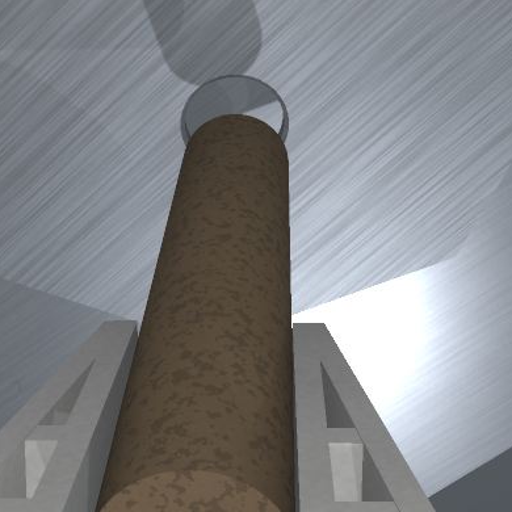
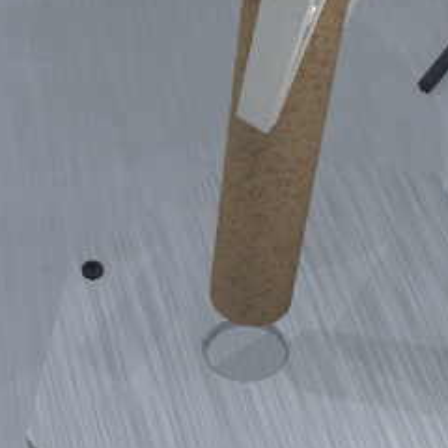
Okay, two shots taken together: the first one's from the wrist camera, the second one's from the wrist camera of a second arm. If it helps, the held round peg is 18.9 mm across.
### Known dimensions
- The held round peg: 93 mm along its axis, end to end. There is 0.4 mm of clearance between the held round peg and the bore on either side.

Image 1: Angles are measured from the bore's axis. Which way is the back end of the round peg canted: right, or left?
It's canted left.
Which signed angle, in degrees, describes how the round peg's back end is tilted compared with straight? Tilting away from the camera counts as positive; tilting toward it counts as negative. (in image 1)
-4°
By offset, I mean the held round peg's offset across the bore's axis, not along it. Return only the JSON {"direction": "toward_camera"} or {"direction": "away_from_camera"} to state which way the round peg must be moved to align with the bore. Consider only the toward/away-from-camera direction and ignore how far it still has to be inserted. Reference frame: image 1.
{"direction": "away_from_camera"}
